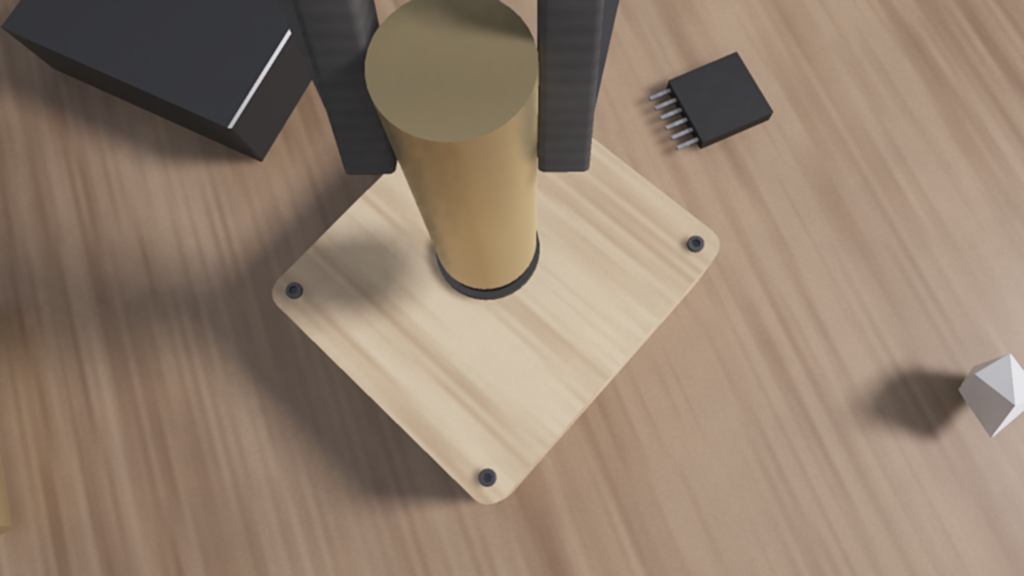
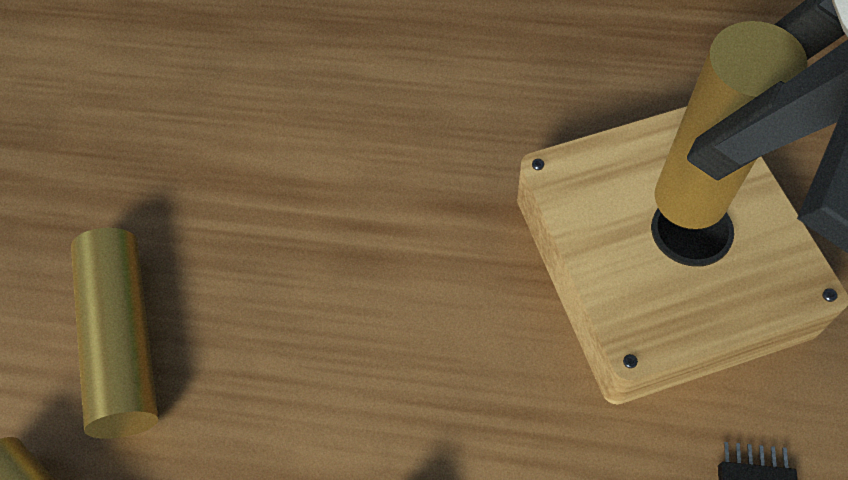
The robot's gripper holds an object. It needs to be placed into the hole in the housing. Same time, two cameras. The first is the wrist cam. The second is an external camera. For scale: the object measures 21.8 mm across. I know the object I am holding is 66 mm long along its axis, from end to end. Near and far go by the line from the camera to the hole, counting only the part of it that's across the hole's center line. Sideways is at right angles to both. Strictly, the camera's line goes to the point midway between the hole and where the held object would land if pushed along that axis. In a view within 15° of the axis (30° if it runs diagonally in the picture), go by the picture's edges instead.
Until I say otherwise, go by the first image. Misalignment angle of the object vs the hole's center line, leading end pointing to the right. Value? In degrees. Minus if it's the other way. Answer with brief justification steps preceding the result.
Leading end at (486, 240)
50 mm back along its center line: (463, 127)
If it were straight, that would be at (449, 131)
The difference has a component of 15.0 px to the right
At about 6.75 px/mm, that's 15.0 / 6.75 = 2.2 mm
Its upper end leans asin(2.2 / 50) = 3° that way, so its leading end points to the left
Final answer: -3
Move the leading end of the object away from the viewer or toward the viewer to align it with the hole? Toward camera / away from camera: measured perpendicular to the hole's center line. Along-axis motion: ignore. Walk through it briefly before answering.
The first image: leading end at (486, 240), hole at (487, 247)
The second image: leading end at (691, 196), hole at (693, 228)
Let g be the gap along the axis, d the offset away from the first image's camera, and s the offset to the right in the first image
s ≈ 0.2 mm
In the first image it looks 1.6 mm out along the axis: 0.33 g + 0.94 d = 1.6
In the second image it looks 8.4 mm out along the axis: 0.54 g + 0.28 d - 0.8 s = 8.4
Solving: g = 18.3 mm, d = -4.7 mm
Final answer: away
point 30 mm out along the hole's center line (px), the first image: (471, 201)
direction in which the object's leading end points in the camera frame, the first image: [0.03, 0.27, 0.96]
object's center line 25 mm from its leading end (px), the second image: (712, 152)
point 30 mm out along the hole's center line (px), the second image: (718, 177)
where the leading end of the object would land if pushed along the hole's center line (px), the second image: (677, 226)
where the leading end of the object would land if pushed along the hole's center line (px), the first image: (494, 265)
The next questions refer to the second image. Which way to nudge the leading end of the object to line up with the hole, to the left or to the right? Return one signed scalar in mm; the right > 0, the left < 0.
4.6
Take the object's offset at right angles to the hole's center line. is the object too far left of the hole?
yes
